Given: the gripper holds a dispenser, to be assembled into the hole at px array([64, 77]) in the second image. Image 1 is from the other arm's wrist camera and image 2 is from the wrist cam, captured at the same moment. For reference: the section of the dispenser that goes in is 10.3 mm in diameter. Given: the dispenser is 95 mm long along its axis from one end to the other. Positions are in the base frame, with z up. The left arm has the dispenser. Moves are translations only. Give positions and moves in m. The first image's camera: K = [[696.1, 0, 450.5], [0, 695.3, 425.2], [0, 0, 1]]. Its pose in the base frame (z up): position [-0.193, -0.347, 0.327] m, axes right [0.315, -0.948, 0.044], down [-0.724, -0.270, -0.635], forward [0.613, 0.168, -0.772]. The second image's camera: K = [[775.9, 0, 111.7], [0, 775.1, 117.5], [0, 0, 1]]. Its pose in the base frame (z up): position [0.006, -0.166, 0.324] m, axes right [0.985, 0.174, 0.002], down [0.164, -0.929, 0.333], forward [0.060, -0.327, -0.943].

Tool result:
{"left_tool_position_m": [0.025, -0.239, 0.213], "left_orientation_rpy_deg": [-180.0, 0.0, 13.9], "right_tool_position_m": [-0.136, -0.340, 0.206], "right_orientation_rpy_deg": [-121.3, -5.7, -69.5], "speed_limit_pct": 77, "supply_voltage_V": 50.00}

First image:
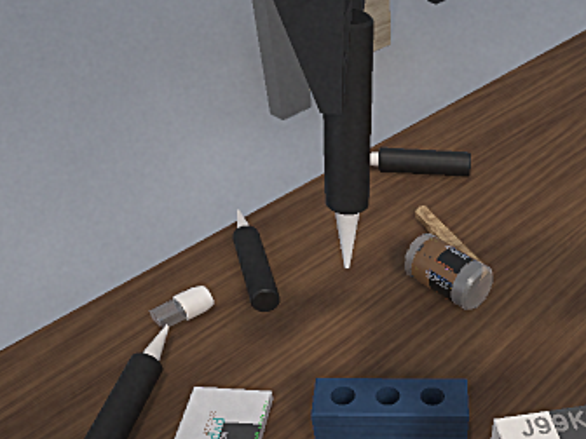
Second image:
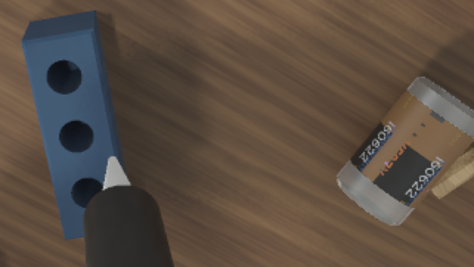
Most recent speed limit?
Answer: 77%

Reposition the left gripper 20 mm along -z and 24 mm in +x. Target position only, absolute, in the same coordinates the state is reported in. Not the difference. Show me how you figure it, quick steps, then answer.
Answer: Now at [0.025, -0.239, 0.213]
Move by [0.024, 0.000, -0.020]
x: 0.025 + 0.024 = 0.049
y: -0.239 + 0.000 = -0.239
z: 0.213 - 0.020 = 0.193
Answer: [0.049, -0.239, 0.193]

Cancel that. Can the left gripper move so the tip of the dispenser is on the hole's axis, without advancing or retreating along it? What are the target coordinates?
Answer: [0.009, -0.239, 0.213]
